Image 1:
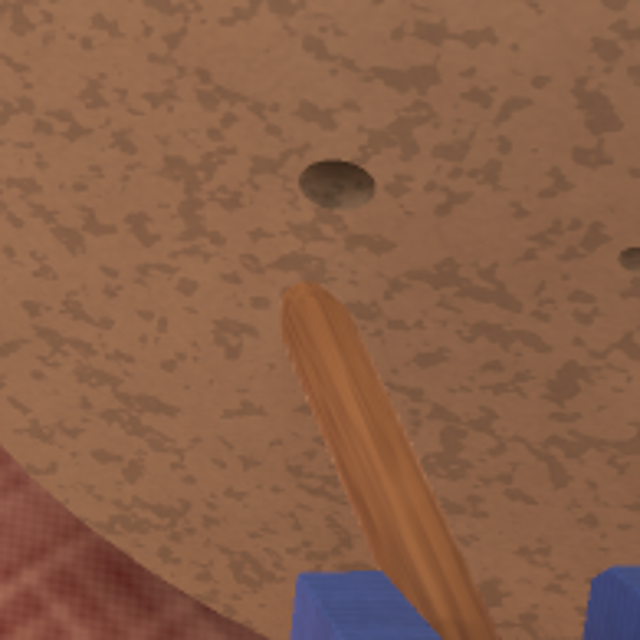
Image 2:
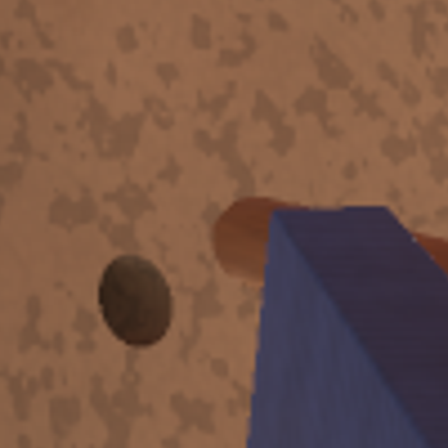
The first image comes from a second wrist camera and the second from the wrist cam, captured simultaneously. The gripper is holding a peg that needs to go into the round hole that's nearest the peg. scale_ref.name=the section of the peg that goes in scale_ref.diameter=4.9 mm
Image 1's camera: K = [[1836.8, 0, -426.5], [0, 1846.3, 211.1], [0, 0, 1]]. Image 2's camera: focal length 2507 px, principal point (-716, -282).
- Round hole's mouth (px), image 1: (337, 185)
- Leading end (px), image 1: (302, 296)
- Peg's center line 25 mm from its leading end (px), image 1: (427, 578)
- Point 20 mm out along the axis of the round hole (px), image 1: (294, 402)
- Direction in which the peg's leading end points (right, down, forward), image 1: [0.00, -0.65, 0.76]
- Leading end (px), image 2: (238, 236)
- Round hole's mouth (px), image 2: (135, 300)
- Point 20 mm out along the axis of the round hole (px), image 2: (400, 276)
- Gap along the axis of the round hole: 8.6 mm
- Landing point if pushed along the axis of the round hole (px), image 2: (134, 249)
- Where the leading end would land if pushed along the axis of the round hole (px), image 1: (320, 209)

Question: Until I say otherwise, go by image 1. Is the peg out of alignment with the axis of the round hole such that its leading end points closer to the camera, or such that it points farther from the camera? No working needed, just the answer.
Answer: Farther

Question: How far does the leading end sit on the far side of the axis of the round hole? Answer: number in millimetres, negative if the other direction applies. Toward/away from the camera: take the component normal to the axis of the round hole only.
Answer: +2.8

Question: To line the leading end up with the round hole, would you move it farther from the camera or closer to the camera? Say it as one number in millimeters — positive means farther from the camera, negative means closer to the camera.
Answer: -2.8

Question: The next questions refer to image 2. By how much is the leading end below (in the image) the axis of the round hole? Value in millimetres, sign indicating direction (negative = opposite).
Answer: -2.9
